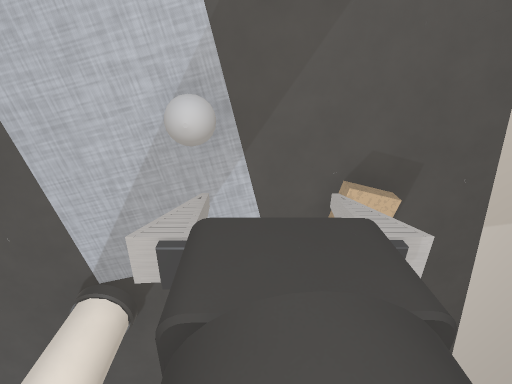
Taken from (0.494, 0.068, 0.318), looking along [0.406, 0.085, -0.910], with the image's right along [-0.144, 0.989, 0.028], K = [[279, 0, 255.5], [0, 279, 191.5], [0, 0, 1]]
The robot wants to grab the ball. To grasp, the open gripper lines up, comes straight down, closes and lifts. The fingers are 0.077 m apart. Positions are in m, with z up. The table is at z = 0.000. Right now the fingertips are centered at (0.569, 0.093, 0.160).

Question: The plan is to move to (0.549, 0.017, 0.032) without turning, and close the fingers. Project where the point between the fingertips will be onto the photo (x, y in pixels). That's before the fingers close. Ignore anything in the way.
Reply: (188, 116)

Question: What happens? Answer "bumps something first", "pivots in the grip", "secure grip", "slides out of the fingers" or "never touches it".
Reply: secure grip
